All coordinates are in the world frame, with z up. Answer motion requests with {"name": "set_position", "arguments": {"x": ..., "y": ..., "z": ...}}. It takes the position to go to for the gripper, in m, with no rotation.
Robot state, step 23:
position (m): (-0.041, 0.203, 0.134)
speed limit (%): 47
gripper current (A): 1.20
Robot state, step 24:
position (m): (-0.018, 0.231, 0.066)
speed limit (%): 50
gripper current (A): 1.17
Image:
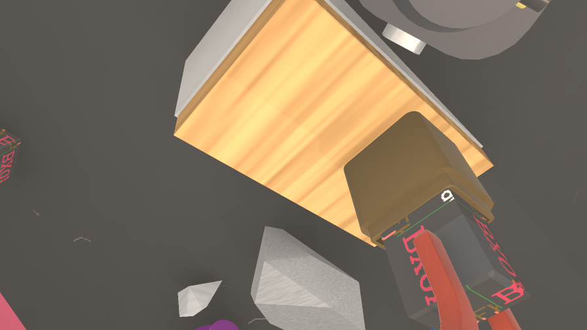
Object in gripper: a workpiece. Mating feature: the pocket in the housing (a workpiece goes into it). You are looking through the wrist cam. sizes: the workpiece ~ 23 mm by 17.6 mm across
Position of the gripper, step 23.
(-0.041, 0.203, 0.134)
